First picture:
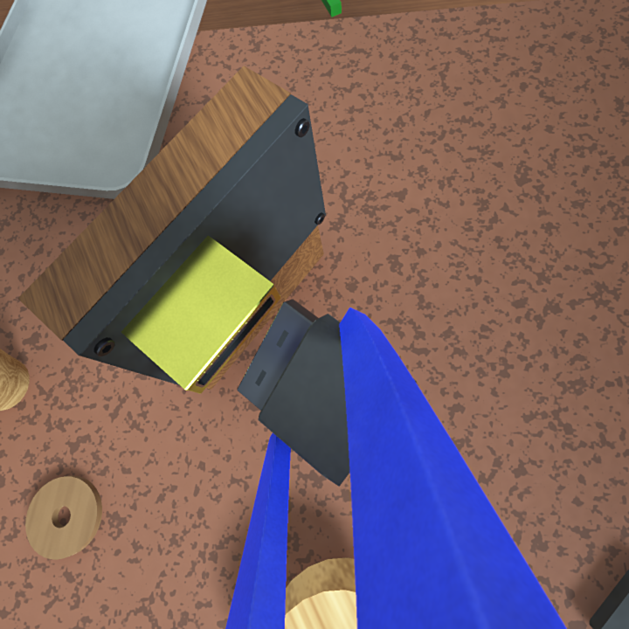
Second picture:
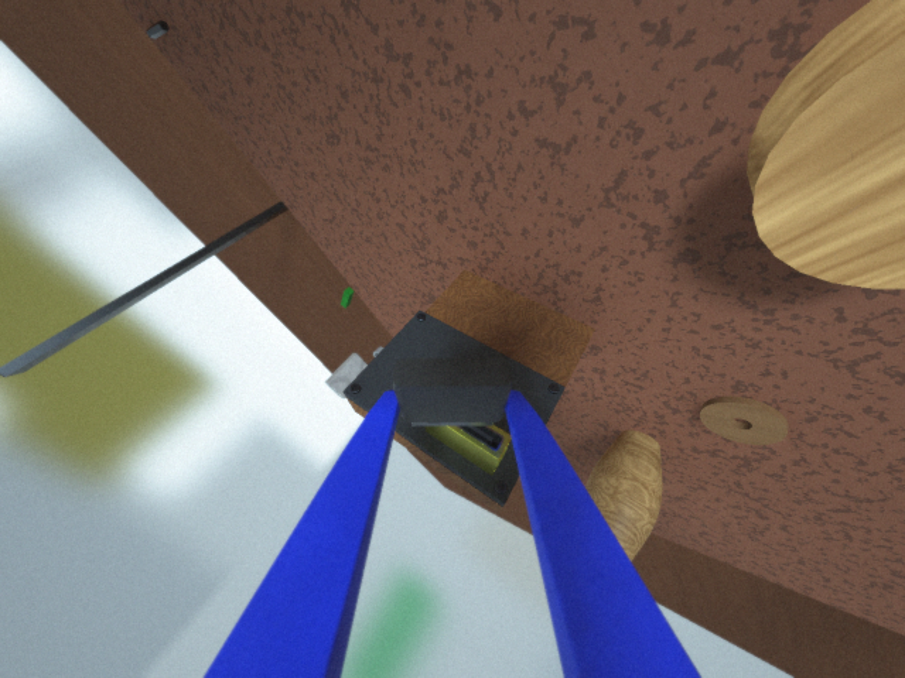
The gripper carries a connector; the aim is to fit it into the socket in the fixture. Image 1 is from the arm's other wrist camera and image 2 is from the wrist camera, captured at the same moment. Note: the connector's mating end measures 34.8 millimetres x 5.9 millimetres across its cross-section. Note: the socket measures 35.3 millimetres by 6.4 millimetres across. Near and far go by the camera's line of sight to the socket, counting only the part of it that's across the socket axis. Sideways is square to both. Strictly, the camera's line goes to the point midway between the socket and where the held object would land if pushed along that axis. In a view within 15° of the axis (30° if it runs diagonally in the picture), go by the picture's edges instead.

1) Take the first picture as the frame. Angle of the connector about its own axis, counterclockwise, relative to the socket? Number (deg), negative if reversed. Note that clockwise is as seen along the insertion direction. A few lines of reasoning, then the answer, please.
Across its leading end, its midline runs from [241, 387] to [288, 299]
Matched to the socket, that would run from [226, 391] to [299, 302]
So it's rolled about 34° counterclockwise
=> 34

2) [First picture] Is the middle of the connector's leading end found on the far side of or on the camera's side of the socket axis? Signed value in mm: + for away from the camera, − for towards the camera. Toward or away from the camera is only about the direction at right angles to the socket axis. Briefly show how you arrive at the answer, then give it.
The first picture: leading end at [263, 345], socket at [237, 340]
The second picture: leading end at [452, 419], socket at [466, 422]
Let g be the gap along the axis, d the offset away from the first picture's camera, and s the offset downward in the first picture
s ≈ -3.9 mm
In the first picture it looks 7.2 mm out along the axis: 0.94 g + 0.35 d + 0.01 s = 7.2
In the second picture it looks 0.6 mm out along the axis: 0.36 g + 0.84 d - 0.42 s = 0.6
Solving: g = 9.7 mm, d = -5.4 mm
=> -5.4

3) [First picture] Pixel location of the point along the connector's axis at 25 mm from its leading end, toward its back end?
[328, 397]

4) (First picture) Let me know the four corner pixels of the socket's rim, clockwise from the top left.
[270, 295], [274, 301], [204, 385], [196, 383]

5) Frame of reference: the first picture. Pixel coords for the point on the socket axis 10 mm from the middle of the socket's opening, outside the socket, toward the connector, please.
[260, 359]

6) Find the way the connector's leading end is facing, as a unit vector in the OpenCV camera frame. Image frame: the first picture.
[-0.78, -0.57, 0.27]

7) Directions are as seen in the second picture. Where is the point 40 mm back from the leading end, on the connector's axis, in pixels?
[452, 375]

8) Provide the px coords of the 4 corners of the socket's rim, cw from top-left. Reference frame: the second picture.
[438, 397], [503, 437], [496, 449], [431, 408]

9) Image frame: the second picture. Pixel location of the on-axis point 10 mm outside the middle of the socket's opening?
[466, 414]

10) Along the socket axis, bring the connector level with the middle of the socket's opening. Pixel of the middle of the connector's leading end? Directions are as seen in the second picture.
[452, 427]

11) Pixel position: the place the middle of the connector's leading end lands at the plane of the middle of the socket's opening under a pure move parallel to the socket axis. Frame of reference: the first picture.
[240, 327]
